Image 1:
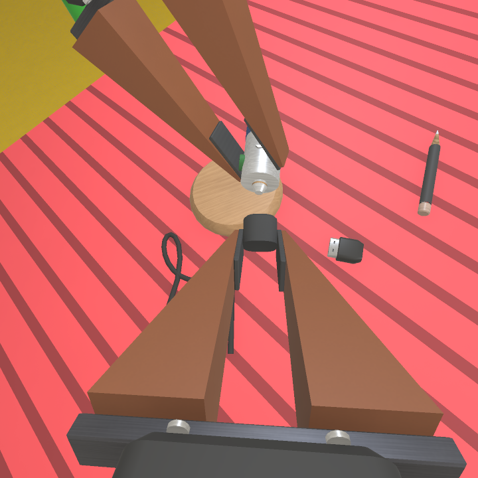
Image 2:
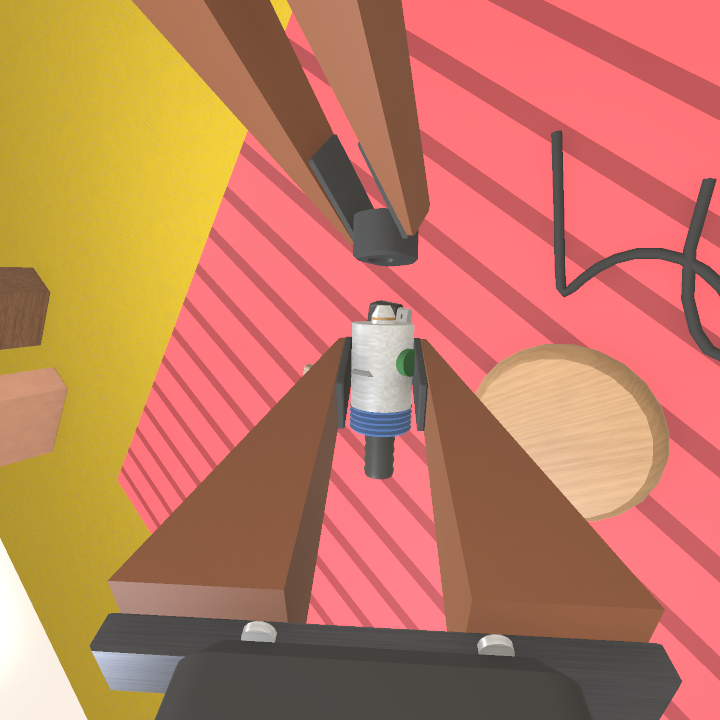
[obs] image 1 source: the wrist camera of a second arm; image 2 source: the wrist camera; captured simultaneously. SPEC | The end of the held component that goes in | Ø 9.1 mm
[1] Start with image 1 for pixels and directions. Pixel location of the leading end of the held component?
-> (258, 192)
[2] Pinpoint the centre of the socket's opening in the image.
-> (261, 219)
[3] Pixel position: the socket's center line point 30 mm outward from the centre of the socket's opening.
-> (262, 173)
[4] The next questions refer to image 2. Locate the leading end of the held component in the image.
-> (383, 305)
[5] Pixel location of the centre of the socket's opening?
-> (380, 260)
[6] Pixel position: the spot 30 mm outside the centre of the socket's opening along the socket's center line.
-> (378, 339)
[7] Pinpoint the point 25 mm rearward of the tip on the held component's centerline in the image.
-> (381, 370)
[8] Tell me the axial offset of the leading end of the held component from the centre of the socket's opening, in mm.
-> 17.1
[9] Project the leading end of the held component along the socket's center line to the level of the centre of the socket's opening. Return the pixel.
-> (384, 259)
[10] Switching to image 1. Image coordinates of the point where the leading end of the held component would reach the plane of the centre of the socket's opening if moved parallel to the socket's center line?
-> (258, 219)
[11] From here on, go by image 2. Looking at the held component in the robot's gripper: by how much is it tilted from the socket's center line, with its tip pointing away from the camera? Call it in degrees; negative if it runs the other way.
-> -6
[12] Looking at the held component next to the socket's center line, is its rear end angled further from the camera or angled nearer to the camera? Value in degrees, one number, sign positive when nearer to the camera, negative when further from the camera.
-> -6
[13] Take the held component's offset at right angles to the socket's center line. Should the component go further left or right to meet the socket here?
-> left
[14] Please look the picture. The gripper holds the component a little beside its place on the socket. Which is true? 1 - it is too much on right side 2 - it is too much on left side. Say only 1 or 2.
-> 1
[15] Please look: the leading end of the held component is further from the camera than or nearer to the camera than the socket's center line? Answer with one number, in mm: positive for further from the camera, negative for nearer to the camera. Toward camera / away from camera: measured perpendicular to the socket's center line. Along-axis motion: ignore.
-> -0.8
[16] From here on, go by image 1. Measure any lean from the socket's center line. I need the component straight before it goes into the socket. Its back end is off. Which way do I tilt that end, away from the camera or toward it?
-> Toward the camera.
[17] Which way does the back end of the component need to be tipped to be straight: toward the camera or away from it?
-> The back end needs to be tipped toward the camera.
